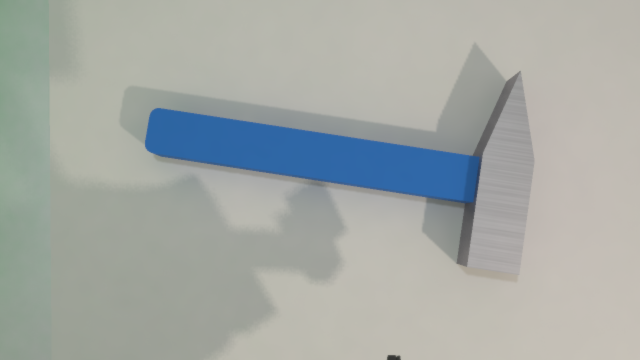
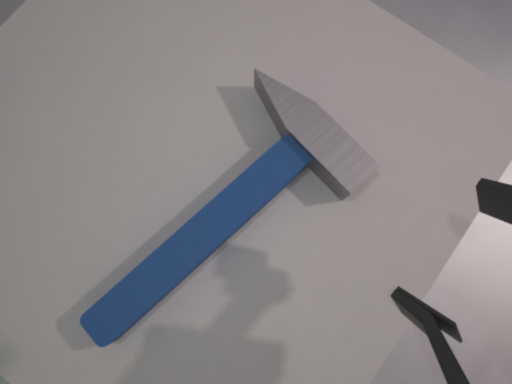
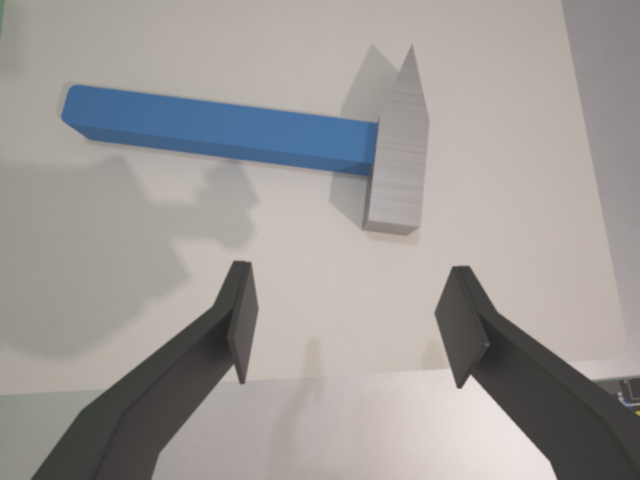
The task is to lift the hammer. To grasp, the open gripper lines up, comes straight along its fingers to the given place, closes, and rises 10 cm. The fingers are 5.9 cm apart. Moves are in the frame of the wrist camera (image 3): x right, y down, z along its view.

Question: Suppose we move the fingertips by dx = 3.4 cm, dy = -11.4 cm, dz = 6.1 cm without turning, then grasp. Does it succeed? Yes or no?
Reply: No

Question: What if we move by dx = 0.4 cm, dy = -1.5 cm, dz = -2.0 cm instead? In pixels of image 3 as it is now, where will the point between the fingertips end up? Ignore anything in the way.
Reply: [371, 242]

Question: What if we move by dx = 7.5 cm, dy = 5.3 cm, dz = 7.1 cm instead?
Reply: [479, 370]
